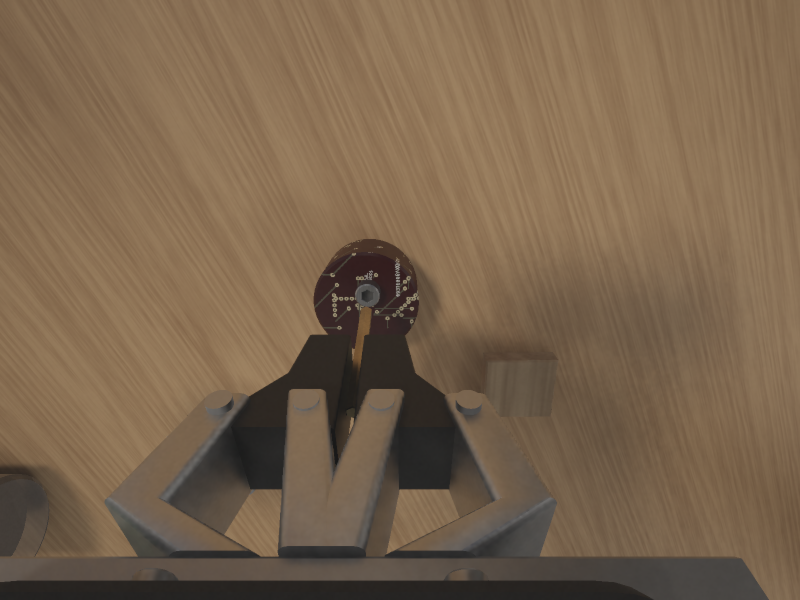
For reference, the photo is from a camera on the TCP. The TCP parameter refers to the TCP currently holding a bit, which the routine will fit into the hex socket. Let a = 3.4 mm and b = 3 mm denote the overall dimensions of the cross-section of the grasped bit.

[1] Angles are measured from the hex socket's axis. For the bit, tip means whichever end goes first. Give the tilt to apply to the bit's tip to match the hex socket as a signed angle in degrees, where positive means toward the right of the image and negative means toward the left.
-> +3°
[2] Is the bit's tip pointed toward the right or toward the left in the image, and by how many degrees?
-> Toward the left, 3°
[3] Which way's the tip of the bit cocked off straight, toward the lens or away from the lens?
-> Toward
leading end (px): [366, 311]
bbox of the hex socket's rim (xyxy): [361, 290, 373, 302]
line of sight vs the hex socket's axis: 20°
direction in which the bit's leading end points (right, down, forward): [0.00, -0.53, 0.85]
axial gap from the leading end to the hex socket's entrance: 12.4 mm
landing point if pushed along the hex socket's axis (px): [369, 296]
